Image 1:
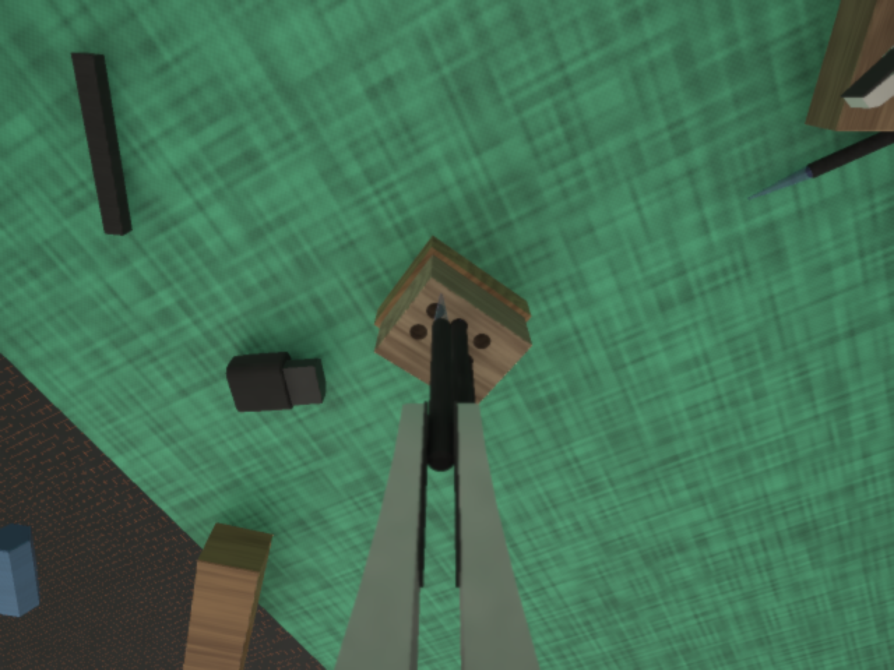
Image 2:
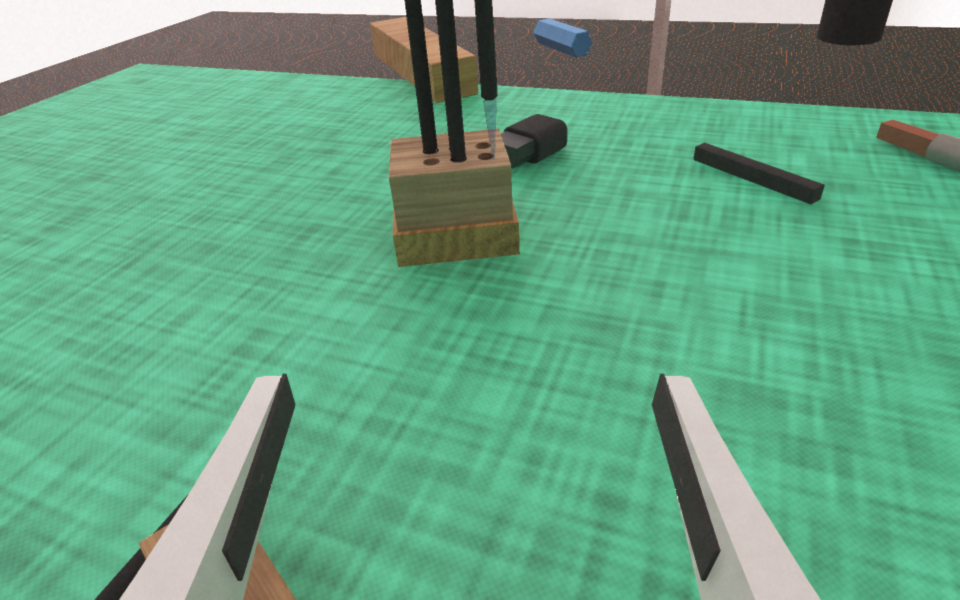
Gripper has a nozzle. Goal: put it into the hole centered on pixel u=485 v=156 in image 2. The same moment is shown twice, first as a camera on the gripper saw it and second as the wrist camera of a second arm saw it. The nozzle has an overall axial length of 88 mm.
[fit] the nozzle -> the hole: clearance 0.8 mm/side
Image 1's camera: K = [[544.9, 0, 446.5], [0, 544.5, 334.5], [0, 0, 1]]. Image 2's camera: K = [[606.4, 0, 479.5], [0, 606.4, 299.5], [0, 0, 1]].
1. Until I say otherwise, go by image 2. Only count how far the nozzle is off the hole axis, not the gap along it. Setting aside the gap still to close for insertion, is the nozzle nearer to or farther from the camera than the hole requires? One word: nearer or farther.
nearer
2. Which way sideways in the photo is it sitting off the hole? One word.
right
